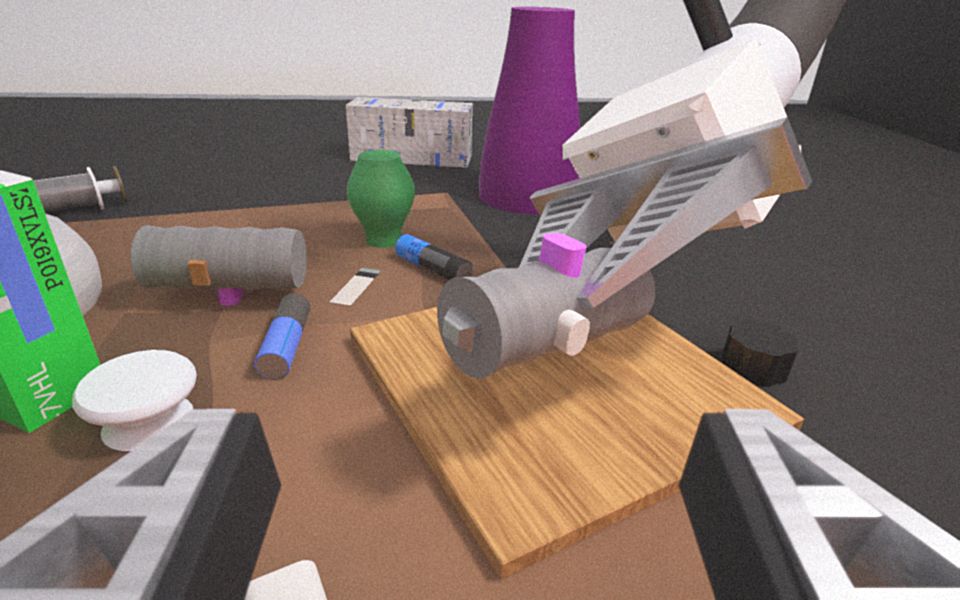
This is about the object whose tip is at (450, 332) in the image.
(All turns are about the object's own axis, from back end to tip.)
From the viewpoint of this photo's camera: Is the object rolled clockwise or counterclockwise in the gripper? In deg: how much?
27.8° clockwise
